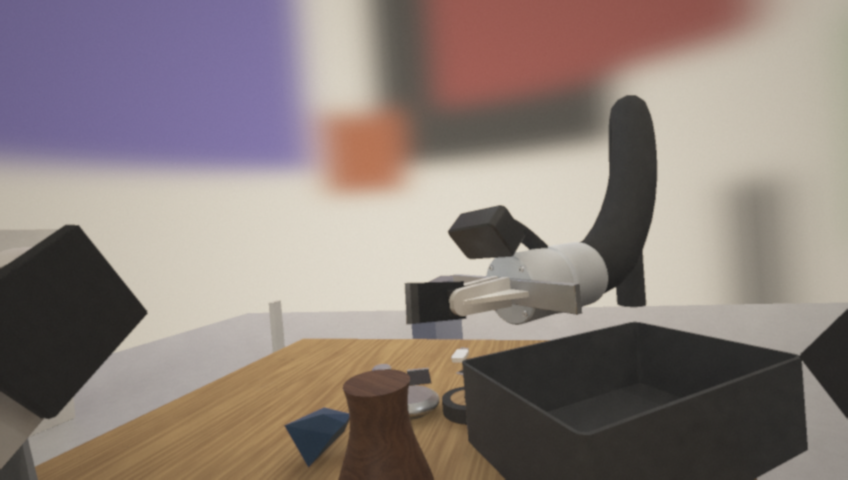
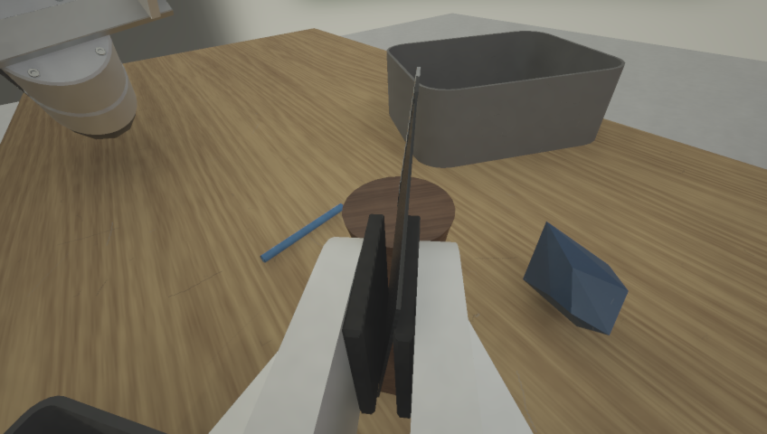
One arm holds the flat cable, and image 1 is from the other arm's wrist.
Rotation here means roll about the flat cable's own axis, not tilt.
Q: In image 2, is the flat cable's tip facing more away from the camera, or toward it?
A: away

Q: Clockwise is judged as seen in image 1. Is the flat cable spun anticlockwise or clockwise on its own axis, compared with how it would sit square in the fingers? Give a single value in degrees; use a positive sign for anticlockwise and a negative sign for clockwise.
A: +8
